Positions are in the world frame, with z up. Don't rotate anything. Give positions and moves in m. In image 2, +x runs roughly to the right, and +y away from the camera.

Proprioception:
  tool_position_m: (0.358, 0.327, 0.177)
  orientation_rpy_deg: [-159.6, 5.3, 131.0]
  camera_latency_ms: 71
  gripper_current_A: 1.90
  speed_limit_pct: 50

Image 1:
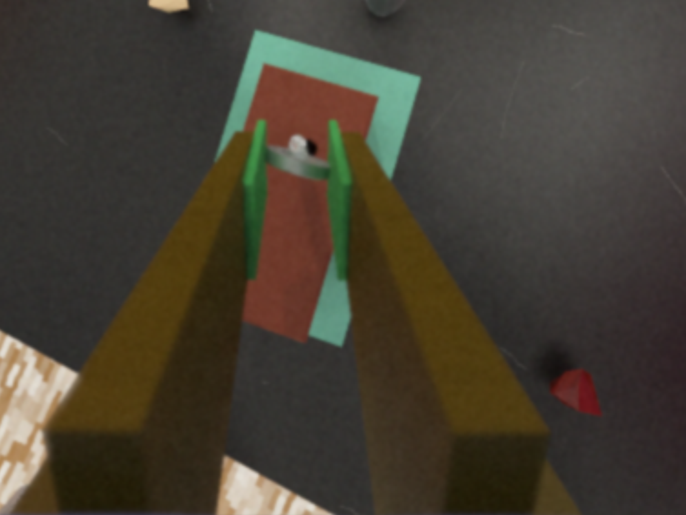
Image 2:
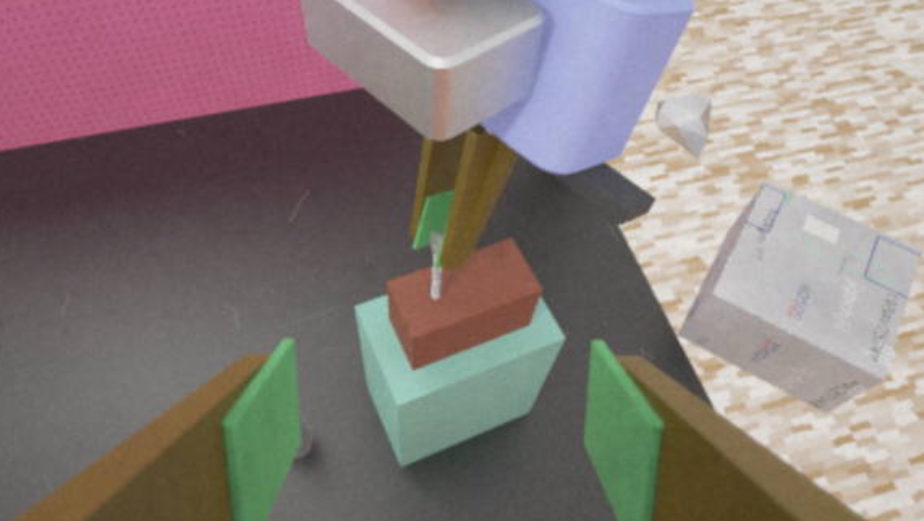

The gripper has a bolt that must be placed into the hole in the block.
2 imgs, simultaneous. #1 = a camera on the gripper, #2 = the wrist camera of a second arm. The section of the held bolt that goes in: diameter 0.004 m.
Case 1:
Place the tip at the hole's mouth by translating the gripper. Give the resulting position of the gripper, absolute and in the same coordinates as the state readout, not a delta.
(0.357, 0.330, 0.176)

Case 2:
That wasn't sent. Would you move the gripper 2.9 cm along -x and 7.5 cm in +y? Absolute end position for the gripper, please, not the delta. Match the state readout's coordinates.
(0.329, 0.402, 0.177)

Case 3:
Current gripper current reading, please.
1.90 A
